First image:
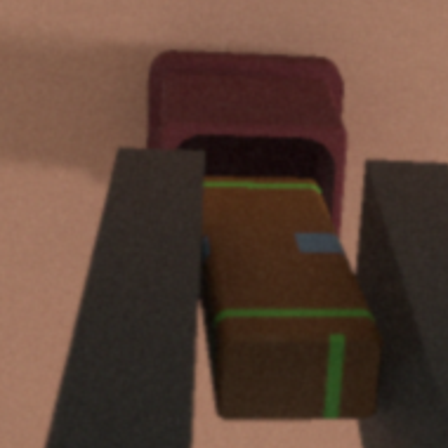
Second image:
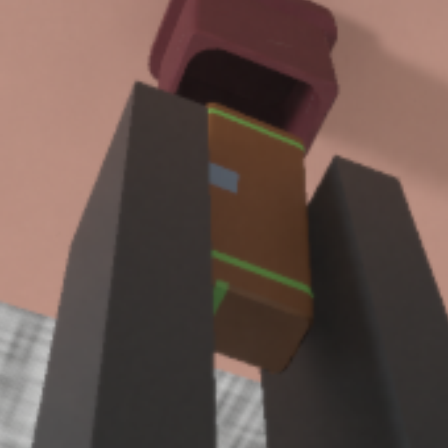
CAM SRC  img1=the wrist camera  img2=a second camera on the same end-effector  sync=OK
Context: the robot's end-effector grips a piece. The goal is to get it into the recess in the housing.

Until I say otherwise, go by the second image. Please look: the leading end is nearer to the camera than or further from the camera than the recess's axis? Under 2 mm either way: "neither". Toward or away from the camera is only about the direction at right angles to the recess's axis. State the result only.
neither
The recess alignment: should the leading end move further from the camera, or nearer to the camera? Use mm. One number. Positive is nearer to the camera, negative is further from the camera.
+1
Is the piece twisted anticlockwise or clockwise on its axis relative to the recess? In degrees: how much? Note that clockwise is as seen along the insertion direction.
0°
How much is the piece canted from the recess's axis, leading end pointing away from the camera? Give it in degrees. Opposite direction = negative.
+1
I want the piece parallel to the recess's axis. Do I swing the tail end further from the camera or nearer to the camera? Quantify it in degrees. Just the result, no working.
Further, 1°
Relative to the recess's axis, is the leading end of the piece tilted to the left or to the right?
Right
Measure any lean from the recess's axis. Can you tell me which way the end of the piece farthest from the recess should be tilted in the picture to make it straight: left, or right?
Right
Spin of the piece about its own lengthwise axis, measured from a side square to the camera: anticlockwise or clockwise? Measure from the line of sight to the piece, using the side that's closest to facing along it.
Clockwise
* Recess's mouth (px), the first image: [252, 190]
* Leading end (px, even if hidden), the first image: [253, 210]
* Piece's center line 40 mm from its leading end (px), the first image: [300, 379]
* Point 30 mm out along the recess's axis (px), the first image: [266, 295]
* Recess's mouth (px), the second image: [245, 109]
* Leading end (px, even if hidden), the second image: [245, 144]
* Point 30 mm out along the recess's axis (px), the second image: [250, 220]
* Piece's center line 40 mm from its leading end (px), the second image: [234, 325]
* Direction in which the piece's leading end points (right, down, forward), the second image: [0.02, -0.54, 0.84]
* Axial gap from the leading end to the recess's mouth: 9 mm
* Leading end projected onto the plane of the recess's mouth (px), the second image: [244, 115]
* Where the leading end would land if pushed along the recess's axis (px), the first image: [250, 183]
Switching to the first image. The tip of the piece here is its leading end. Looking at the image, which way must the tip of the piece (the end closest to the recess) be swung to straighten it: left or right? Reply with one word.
right
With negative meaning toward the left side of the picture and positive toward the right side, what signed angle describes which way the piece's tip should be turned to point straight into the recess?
+3°
